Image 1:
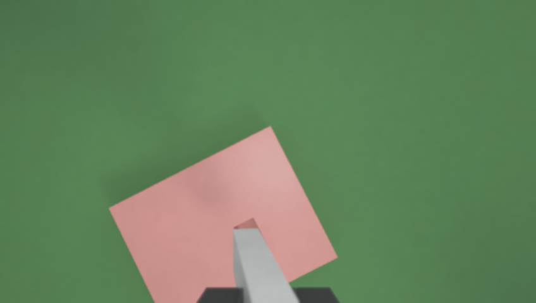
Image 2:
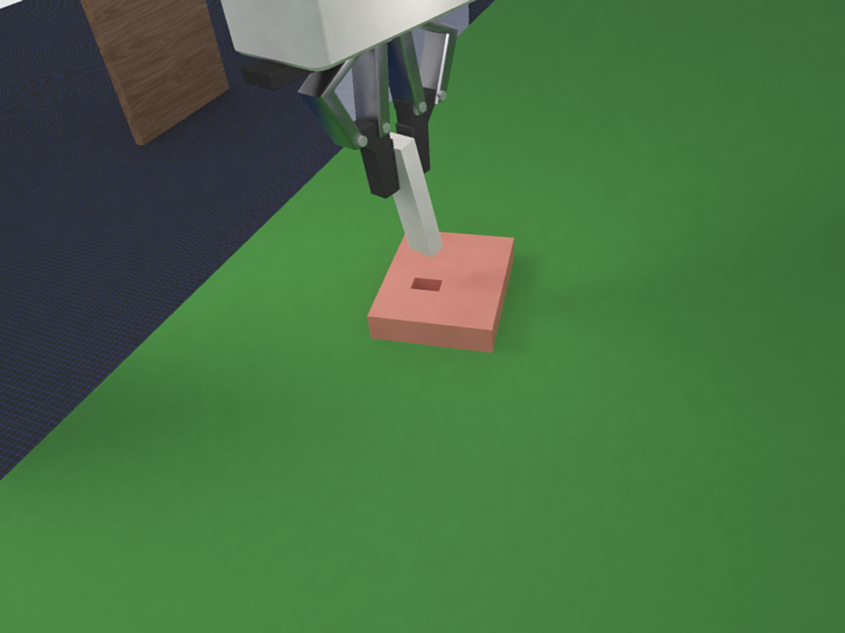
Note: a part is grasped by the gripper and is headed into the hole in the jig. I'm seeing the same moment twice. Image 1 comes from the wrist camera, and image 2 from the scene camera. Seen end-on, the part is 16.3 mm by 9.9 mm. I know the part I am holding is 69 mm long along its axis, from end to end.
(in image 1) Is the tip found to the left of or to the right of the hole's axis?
Left

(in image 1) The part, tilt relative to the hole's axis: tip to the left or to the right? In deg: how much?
10° left

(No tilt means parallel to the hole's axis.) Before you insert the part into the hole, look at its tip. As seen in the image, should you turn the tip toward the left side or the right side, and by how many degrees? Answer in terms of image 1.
The right side, 10 degrees

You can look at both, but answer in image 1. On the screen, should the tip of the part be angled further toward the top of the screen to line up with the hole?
No

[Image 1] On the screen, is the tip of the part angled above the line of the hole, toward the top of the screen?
Yes

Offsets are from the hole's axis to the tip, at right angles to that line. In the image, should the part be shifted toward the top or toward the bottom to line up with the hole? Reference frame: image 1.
Toward the bottom

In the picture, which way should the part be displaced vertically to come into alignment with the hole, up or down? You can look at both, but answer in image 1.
Down

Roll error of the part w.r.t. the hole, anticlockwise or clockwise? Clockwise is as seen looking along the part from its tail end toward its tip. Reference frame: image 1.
Clockwise

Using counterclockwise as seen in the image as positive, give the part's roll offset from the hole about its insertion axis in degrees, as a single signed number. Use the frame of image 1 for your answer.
-27

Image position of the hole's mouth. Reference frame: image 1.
(251, 238)

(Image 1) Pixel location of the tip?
(245, 249)

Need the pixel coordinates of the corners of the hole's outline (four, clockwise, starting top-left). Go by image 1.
(233, 227), (253, 217), (269, 249), (249, 259)

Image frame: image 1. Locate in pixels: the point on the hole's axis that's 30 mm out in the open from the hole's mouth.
(246, 255)

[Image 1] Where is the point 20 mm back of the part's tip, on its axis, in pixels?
(251, 266)

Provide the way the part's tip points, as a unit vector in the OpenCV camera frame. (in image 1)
[-0.16, -0.02, 0.99]

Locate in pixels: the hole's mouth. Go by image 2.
(426, 284)

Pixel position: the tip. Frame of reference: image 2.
(426, 247)

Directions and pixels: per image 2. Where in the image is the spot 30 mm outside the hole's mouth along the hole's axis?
(423, 241)

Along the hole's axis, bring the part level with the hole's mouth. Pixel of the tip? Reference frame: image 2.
(429, 284)

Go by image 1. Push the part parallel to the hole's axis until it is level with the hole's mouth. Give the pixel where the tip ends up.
(249, 235)
